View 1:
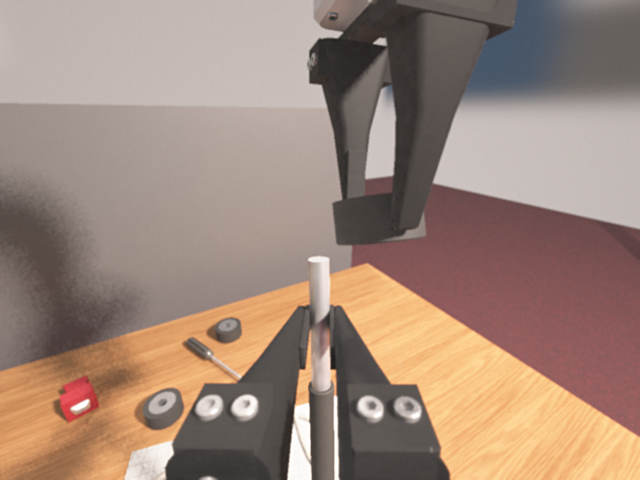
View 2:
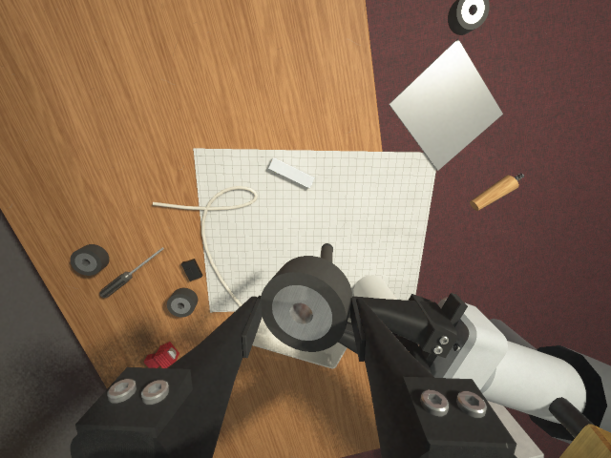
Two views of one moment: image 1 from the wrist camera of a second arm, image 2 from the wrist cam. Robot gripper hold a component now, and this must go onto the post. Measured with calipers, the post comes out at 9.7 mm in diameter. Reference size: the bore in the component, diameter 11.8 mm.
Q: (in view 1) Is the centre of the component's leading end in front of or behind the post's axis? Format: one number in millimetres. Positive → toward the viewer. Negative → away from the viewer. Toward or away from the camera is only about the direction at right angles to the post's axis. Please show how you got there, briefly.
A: View 1: leading end at (379, 240), post at (318, 259)
View 2: leading end at (312, 291), post at (318, 337)
Let g be the gap along the axis, d the offset away from view 1's camera, and s the offset to the right in view 1
s ≈ 29.6 mm
In view 1 it looks 8.9 mm out along the axis: 0.96 g + 0.26 d - 0.03 s = 8.9
In view 2 it looks -5.6 mm across the axis (right is positive): -0.94 d + 0.34 s = -5.6
Solving: g = 5.7 mm, d = 16.7 mm
Final answer: -16.7
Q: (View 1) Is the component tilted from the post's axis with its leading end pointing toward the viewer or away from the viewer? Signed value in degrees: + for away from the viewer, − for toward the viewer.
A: -9
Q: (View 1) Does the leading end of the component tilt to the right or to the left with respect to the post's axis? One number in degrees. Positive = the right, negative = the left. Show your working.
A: Leading end at (379, 240)
20 mm back along its center line: (375, 201)
If it were straight, that would be at (380, 200)
The difference has a component of 4.2 px to the left
At about 2.03 px/mm, that's 4.2 / 2.03 = 2.1 mm
Its back end leans asin(2.1 / 20) = 6° that way, so its leading end points to the right
Final answer: +6
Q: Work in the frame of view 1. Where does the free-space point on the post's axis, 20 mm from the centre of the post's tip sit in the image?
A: (317, 216)
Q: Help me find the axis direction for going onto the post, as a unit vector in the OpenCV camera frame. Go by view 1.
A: [0.02, 0.98, 0.20]
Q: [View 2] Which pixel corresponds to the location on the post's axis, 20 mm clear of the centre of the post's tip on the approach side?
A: (316, 361)
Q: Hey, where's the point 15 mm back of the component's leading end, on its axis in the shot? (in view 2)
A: (305, 306)
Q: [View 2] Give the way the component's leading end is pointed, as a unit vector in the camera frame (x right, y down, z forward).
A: [0.29, -0.29, 0.91]
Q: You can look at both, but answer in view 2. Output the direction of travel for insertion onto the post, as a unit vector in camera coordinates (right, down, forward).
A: [0.11, -0.27, 0.96]
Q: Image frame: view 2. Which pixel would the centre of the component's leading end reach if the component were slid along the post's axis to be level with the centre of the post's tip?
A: (313, 287)
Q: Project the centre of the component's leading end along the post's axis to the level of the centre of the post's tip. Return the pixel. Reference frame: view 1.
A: (379, 251)
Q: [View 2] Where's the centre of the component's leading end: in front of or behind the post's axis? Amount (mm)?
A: 33.3 mm in front
